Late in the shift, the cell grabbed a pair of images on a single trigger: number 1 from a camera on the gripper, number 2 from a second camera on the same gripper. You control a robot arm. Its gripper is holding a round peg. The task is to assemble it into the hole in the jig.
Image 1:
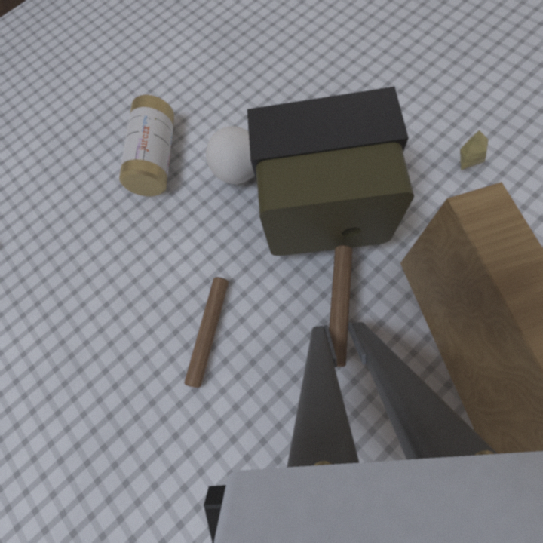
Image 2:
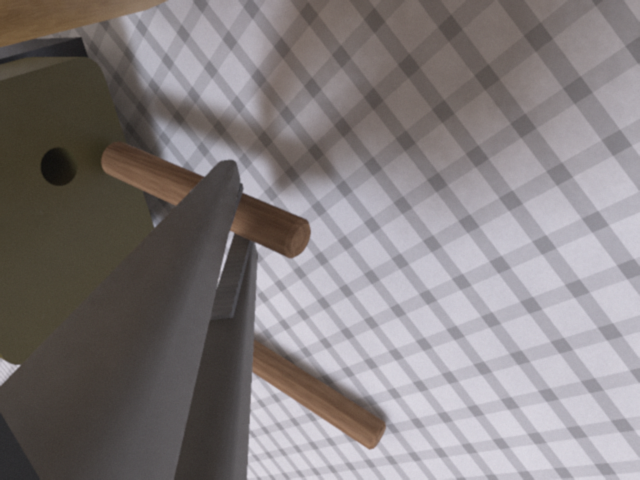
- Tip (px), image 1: [343, 248]
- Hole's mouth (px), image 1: [351, 232]
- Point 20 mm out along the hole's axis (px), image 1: [357, 266]
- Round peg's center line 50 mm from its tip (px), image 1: [338, 334]
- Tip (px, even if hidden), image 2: [114, 157]
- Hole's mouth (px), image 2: [59, 166]
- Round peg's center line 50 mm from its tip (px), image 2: [247, 216]
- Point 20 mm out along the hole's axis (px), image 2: [103, 175]
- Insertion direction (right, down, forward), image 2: [-0.81, -0.18, 0.55]
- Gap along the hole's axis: 2.6 mm
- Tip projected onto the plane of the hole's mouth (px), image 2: [108, 156]
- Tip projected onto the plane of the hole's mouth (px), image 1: [343, 243]

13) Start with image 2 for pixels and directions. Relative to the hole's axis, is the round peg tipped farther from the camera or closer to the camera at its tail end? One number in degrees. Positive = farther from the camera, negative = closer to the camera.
6

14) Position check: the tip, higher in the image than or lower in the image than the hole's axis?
Higher

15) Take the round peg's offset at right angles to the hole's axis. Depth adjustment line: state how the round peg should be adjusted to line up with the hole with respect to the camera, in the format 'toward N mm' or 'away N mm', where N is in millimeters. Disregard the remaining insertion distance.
toward 14.4 mm

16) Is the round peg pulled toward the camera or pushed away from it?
pushed

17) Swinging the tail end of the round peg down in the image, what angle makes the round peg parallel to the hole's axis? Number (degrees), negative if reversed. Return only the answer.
-10

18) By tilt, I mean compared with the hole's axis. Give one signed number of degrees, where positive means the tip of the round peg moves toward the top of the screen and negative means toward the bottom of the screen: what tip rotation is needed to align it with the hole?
-10
